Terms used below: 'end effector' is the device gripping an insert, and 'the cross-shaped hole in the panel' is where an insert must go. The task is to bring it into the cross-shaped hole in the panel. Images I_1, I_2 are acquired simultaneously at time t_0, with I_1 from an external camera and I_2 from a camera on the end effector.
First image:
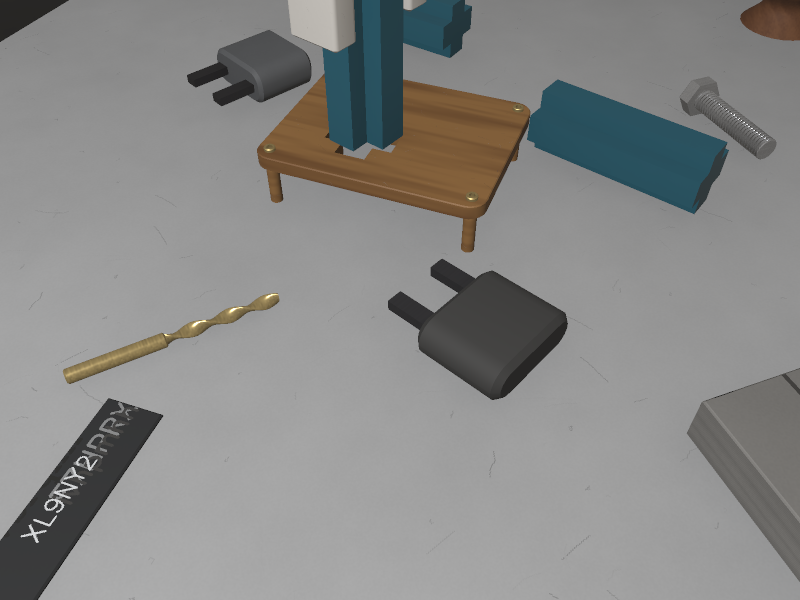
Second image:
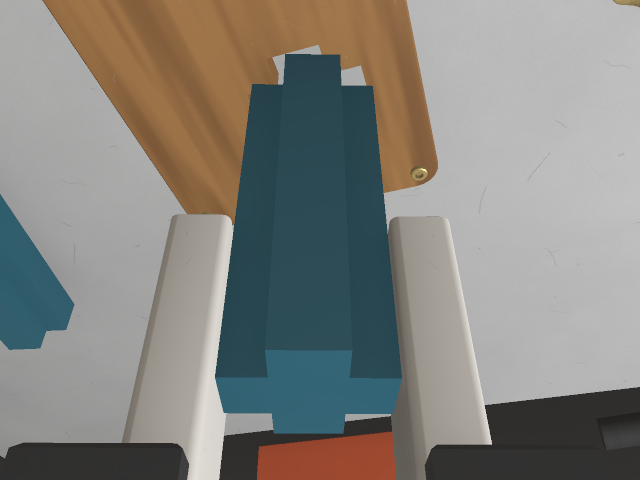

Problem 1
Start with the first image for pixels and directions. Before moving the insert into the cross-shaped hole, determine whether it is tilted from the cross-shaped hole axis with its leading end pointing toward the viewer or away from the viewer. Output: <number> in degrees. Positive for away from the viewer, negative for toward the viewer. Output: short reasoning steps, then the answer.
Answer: If it were straight, the insert would be seen about 57° from end-on
It's seen about 57° from end-on
Its back end leans 57 - 57 = 0°
Answer: 0
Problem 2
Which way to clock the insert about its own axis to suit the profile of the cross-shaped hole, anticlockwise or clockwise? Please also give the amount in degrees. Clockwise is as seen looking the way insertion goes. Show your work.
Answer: Across its leading end, its midline runs from [338, 117] to [392, 142]
Matched to the cross-shaped hole, that would run from [333, 122] to [398, 137]
So it's rolled about 18° clockwise
Answer: 18° anticlockwise
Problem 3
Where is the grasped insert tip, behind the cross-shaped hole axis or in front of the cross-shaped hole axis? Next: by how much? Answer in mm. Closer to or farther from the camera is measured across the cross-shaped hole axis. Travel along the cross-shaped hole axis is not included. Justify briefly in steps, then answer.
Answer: The first image: leading end at [365, 129], cross-shaped hole at [363, 136]
The second image: leading end at [312, 106], cross-shaped hole at [310, 101]
Let g be the gap along the axis, d the offset away from the first image's camera, and s the offset to the right in the first image
s ≈ 0.7 mm
In the first image it looks 2.5 mm out along the axis: 0.83 g + 0.56 d = 2.5
In the second image it looks 0.4 mm across the axis (right is positive): -0.73 d - 0.68 s = 0.4
Solving: g = 3.8 mm, d = -1.2 mm
Answer: 1.2 mm in front
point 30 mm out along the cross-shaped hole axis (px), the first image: [360, 66]
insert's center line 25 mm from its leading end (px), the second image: [311, 179]
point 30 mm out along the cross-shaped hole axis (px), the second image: [309, 187]
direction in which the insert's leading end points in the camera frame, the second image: [0.00, -0.76, 0.65]
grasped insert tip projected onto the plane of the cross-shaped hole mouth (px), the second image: [312, 96]
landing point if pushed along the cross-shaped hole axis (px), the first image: [365, 138]
